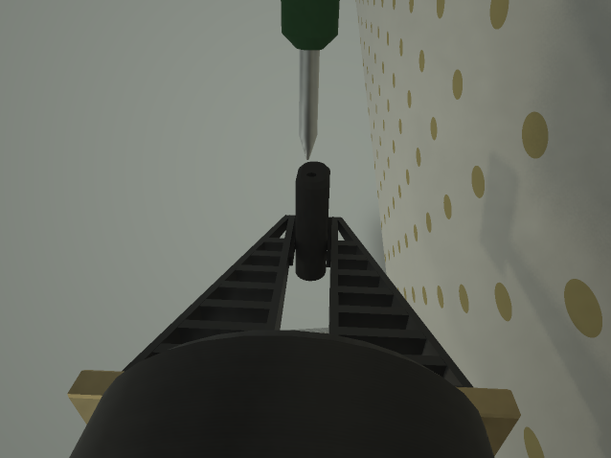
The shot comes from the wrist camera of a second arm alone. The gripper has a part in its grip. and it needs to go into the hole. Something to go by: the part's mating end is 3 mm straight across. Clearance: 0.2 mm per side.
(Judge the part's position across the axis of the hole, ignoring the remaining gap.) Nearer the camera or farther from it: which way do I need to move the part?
Farther from it.

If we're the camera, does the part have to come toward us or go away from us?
away from us

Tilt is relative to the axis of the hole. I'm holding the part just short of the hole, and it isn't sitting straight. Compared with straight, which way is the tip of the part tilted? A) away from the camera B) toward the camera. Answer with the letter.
A

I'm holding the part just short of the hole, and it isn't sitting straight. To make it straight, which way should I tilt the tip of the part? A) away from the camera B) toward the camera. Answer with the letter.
B

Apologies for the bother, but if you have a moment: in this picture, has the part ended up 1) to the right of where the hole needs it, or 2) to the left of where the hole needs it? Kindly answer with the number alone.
2

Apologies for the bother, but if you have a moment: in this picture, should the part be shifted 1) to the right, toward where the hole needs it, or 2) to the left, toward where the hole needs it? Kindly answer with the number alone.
1

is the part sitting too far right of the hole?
no
